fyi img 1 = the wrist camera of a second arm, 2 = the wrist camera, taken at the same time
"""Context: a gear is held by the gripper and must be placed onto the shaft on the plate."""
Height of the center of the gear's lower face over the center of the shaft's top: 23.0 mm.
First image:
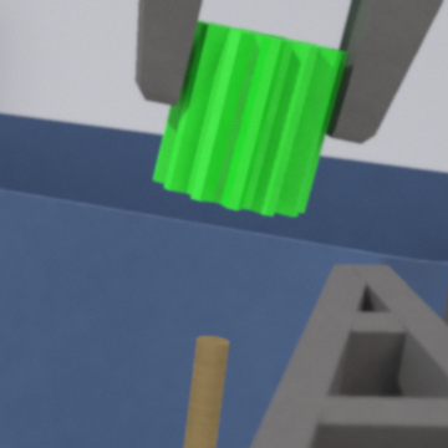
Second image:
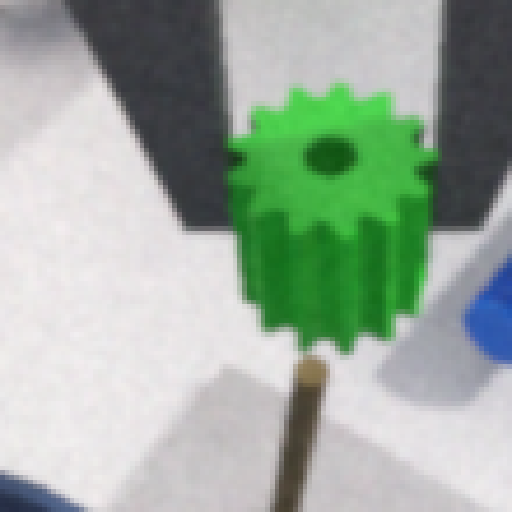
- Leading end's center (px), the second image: x=333, y=279
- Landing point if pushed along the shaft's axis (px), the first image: x=209, y=340
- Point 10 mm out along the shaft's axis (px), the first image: x=220, y=278
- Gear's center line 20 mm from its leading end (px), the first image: x=262, y=61
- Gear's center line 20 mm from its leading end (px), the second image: x=331, y=177
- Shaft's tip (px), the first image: x=213, y=340
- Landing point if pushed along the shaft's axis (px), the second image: x=315, y=371
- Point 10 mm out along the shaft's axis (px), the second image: x=319, y=332
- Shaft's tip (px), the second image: x=311, y=370
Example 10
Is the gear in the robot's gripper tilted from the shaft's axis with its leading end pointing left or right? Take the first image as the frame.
Left
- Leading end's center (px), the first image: x=227, y=194
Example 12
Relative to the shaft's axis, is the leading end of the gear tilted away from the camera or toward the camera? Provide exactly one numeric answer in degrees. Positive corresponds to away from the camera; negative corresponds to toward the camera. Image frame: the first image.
1
